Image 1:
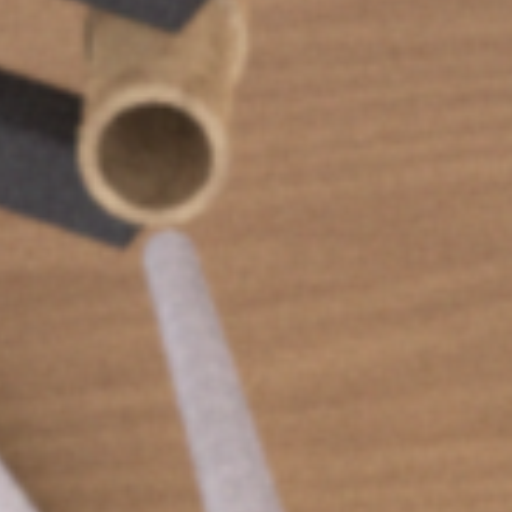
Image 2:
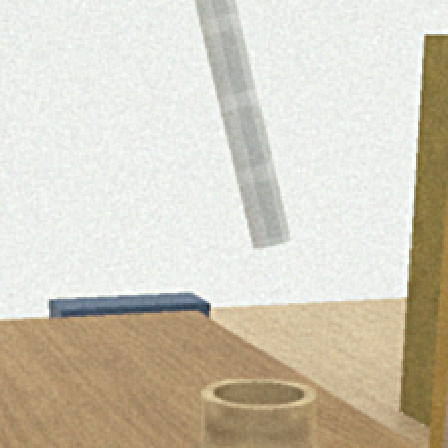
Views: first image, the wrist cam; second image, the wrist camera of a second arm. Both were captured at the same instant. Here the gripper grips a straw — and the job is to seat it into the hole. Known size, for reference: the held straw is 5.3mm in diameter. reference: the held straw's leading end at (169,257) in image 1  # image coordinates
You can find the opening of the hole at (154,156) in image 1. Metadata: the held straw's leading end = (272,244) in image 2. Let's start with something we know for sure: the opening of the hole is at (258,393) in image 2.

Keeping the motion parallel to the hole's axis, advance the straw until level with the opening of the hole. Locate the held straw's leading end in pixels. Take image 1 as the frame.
(176,173)

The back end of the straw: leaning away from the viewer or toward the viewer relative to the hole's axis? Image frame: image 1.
Toward

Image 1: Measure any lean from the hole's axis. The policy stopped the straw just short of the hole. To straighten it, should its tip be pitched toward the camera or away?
Its tip should be pitched toward the camera.

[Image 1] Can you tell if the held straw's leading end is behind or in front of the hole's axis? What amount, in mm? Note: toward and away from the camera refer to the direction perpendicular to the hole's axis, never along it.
Behind, 1.7 mm

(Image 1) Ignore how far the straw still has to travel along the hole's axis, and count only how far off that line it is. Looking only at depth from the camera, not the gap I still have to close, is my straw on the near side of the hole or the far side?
It's on the far side.

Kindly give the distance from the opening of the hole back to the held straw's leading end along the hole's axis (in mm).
20.0 mm

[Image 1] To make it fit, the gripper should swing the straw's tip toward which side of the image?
Right

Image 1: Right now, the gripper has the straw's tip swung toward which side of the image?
Left

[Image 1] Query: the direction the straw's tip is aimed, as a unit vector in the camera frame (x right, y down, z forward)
[-0.11, -0.36, 0.93]

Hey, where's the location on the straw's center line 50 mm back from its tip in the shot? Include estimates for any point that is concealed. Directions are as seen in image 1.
(205,381)

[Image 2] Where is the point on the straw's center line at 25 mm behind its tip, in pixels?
(227,53)

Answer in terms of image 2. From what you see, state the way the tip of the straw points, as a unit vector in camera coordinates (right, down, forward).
[0.24, 0.93, 0.30]

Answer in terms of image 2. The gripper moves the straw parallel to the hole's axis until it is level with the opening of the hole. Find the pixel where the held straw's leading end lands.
(268,388)

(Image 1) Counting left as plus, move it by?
2.4 mm

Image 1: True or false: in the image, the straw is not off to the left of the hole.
True

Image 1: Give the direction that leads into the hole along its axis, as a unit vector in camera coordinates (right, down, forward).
[-0.01, -0.58, 0.82]

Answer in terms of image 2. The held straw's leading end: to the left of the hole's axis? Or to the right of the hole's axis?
Right
